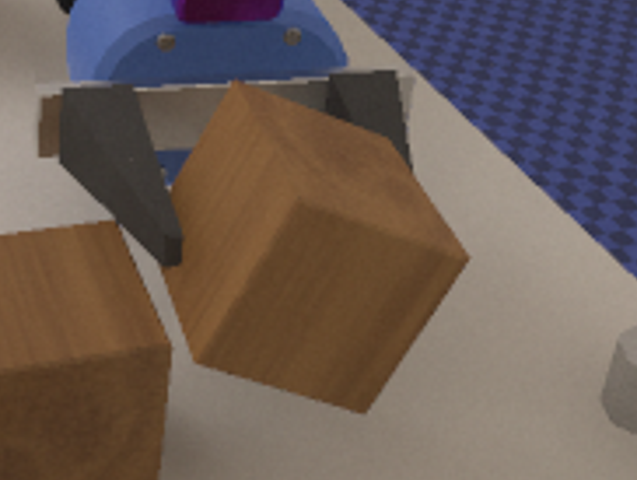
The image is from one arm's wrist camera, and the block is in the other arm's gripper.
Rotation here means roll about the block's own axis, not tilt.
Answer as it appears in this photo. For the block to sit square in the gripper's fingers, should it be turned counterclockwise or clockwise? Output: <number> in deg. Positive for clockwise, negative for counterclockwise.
-25

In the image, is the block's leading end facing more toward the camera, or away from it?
toward

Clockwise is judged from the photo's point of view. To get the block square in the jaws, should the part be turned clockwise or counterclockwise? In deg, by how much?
counterclockwise, 25 deg

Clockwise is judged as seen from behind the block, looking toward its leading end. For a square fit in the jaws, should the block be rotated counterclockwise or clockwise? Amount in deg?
clockwise, 25 deg
